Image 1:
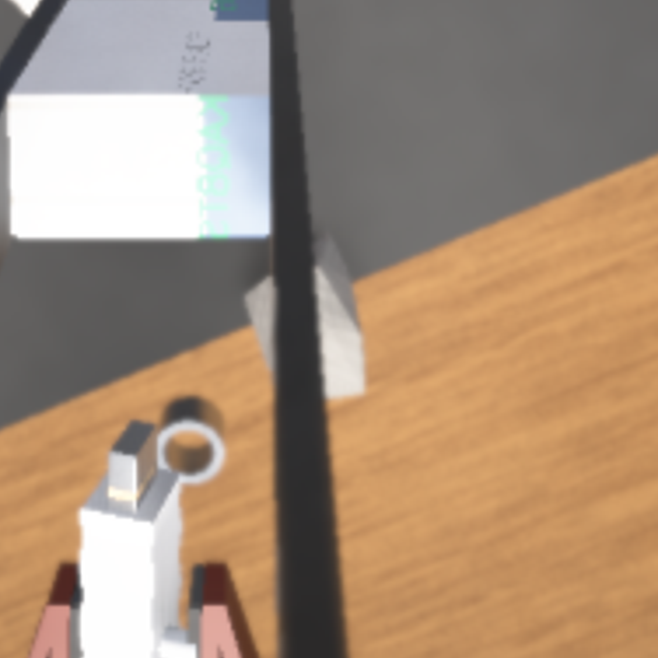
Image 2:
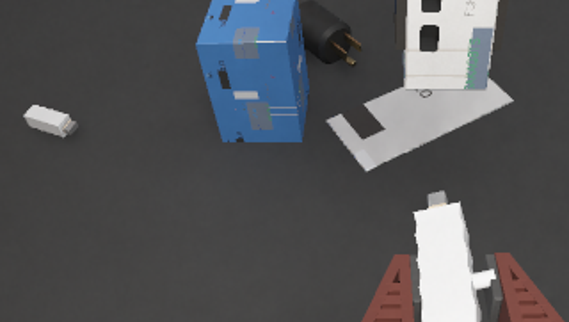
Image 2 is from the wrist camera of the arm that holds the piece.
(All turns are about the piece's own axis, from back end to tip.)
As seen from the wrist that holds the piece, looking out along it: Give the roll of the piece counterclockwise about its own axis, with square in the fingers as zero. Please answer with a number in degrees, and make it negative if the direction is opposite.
16
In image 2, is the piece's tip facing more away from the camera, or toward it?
Away
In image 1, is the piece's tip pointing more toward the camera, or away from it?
Toward
